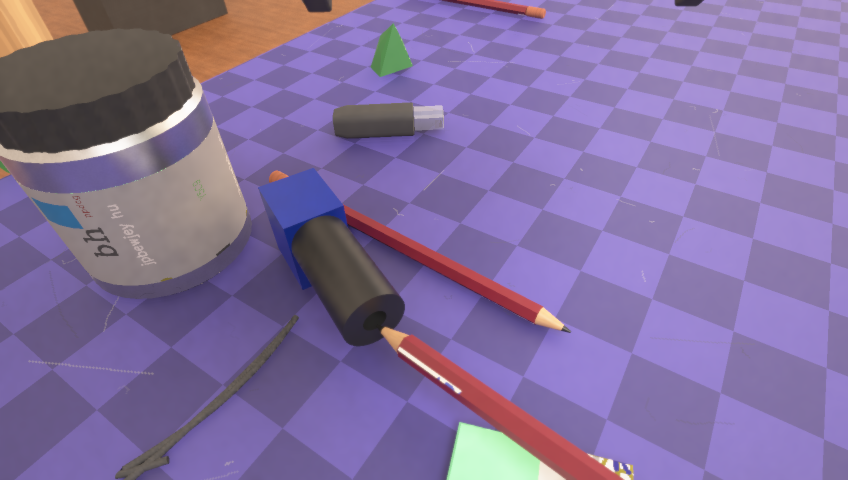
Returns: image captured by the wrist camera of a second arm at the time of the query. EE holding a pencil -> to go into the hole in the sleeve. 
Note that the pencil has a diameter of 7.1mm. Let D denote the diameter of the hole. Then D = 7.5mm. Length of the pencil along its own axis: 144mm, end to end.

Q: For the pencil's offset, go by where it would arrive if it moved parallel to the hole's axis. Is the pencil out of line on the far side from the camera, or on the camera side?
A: On the far side from the camera, 1.0 mm.
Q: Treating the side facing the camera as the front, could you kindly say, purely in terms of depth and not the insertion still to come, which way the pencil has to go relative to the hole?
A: Toward the front
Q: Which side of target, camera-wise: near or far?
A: Far.
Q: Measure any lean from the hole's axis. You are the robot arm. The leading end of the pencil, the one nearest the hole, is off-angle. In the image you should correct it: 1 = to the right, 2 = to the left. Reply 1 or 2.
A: 1
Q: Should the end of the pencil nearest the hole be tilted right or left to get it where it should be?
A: right
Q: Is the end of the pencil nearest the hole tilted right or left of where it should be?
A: left
